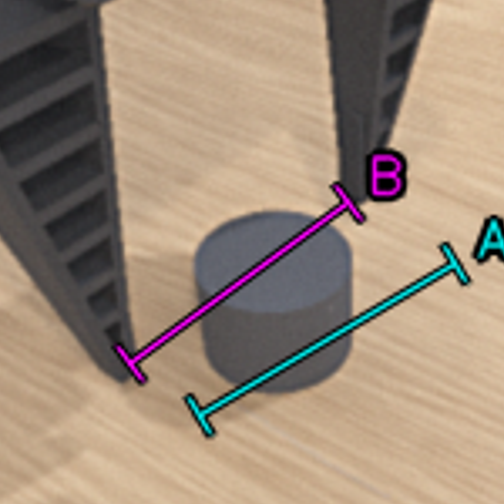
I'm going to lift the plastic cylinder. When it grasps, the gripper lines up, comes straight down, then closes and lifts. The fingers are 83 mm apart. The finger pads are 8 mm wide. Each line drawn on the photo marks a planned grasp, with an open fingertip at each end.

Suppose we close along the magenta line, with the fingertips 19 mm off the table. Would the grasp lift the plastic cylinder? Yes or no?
Yes
